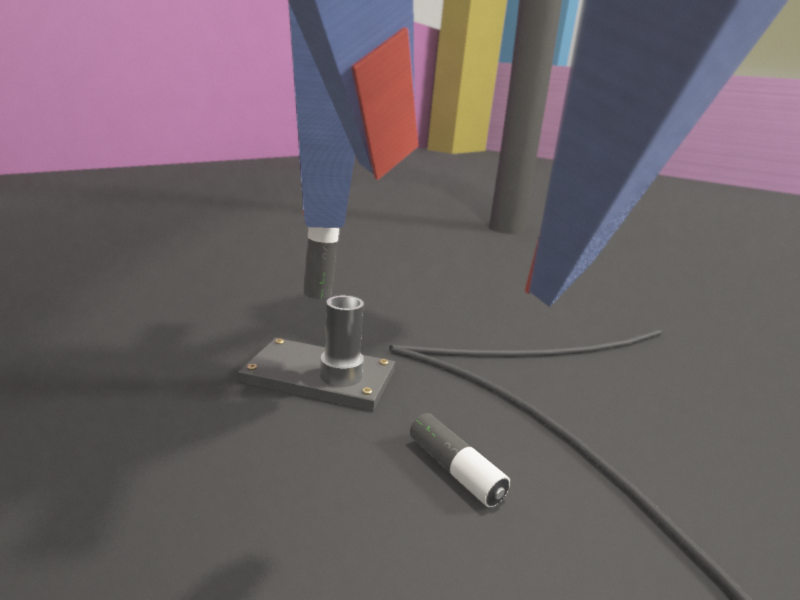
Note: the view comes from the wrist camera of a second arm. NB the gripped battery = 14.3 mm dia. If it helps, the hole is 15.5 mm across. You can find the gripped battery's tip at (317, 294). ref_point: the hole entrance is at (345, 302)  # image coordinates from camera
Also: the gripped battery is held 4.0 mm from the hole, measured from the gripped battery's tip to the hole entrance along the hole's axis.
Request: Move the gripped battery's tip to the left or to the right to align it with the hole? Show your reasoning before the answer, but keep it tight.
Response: Tip at (317, 294), hole at (345, 302)
Gap along the axis ≈ 4.0 mm
Pushed straight in, it lands at (317, 301)
Its miss has a component of 28.1 px to the left
Scale that way ≈ 1.99 px/mm
Offset = 28.1 / 1.99 = 14.1 mm
Answer: Right

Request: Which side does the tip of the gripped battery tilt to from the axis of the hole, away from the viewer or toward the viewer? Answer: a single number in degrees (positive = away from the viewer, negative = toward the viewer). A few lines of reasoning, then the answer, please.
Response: If it were straight, the gripped battery would be seen about 68° from end-on
It's seen about 69° from end-on
Its rear end leans 69 - 68 = 1° away from the viewer, so its tip points toward the viewer
Answer: -1
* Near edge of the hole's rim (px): (345, 308)
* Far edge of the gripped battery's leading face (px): (317, 289)
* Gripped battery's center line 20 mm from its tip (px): (321, 256)
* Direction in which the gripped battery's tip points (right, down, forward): [-0.15, 0.92, 0.35]
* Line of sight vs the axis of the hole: 67°
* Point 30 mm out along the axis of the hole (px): (348, 245)
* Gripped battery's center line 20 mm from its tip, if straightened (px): (318, 256)
